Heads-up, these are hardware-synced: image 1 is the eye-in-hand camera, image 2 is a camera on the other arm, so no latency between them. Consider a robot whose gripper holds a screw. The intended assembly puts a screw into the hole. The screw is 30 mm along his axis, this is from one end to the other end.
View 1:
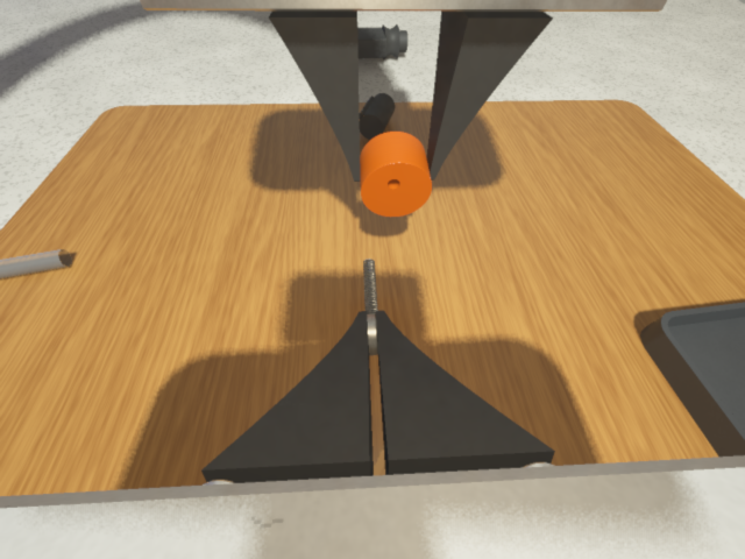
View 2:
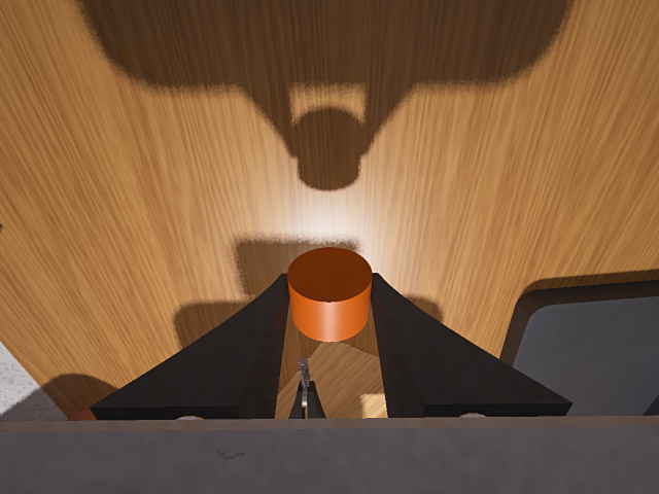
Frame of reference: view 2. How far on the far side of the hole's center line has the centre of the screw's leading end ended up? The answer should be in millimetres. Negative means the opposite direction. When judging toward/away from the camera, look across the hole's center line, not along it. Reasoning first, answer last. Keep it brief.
View 2: tip at (303, 360), hole at (326, 318)
View 1: tip at (368, 261), hole at (393, 184)
Let g be the gap along the axis, d the offset away from view 2's camera, and s the offset to the right in view 2
s ≈ -9.9 mm
In view 2 it looks 16.6 mm out along the axis: 0.65 g - 0.75 d - 0.06 s = 16.6
In view 1 it looks 23.0 mm out along the axis: 0.67 g + 0.71 d + 0.2 s = 23.0
Solving: g = 31.2 mm, d = 5.7 mm
Answer: 5.7
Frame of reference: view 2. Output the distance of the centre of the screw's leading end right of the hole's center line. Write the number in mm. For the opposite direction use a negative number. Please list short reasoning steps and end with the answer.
Tip at (303, 360), hole at (326, 318)
Gap along the axis ≈ 31.1 mm
Pushed straight in, it lands at (297, 309)
Its miss has a component of 28.6 px left
Scale that way ≈ 2.88 px/mm
Offset = 28.6 / 2.88 = 9.9 mm
Answer: -9.9
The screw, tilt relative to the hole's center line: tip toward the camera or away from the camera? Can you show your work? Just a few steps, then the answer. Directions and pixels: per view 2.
Tip at (303, 360)
30 mm back along its center line: (307, 395)
If it were straight, that would be at (307, 397)
The difference has a component of 2.5 px away from the camera
At about 2.08 px/mm, that's 2.5 / 2.08 = 1.2 mm
Its tail end leans asin(1.2 / 30) = 2° that way, so its tip points toward the camera
Answer: Toward
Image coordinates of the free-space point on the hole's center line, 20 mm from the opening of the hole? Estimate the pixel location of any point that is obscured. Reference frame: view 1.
(398, 225)
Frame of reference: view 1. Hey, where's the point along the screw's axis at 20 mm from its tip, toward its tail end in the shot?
(371, 318)
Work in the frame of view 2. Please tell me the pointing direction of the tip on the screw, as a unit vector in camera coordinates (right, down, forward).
[-0.01, -0.79, -0.61]
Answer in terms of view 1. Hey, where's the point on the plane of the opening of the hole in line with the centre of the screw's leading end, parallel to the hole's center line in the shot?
(365, 194)
